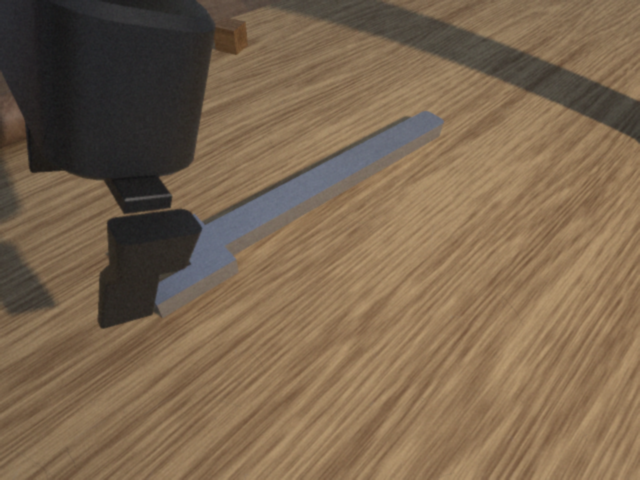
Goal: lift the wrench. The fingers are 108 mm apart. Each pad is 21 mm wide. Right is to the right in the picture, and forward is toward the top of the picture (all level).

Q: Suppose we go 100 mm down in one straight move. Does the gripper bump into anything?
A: Yes
